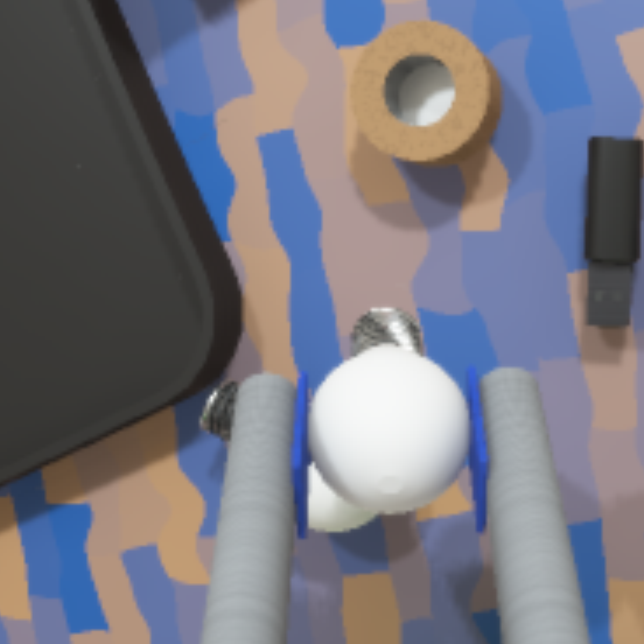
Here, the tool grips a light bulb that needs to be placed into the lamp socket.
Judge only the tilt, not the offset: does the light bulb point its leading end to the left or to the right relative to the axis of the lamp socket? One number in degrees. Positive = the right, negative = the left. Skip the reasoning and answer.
-13

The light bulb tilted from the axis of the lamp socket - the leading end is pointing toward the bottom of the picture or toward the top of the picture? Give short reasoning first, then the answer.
Leading end at (386, 334)
30 mm back along its center line: (389, 445)
If it were straight, that would be at (334, 349)
The difference has a component of 98.4 px toward the bottom of the picture
At about 6.73 px/mm, that's 98.4 / 6.73 = 14.6 mm
Its rear end leans asin(14.6 / 30) = 29° that way, so its leading end points toward the top of the picture
Final answer: Up

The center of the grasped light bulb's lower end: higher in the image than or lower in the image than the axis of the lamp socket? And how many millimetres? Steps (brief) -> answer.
Leading end at (386, 334), lamp socket at (418, 89)
Gap along the axis ≈ 17.3 mm
Pushed straight in, it lands at (409, 328)
Its miss has a component of 239.3 px toward the bottom of the picture
Scale that way ≈ 5.44 px/mm
Offset = 239.3 / 5.44 = 44.0 mm
Final answer: Lower, 44.0 mm

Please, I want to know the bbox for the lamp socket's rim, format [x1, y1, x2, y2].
[383, 53, 454, 126]

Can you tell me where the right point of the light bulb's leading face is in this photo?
(420, 331)

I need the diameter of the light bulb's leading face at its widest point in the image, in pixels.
68 px

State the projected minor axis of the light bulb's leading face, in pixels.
56 px

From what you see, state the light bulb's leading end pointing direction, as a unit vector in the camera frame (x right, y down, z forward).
[-0.02, -0.46, 0.89]

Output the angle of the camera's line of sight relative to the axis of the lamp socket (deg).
15°

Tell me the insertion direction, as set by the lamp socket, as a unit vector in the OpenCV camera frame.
[0.25, 0.03, 0.97]
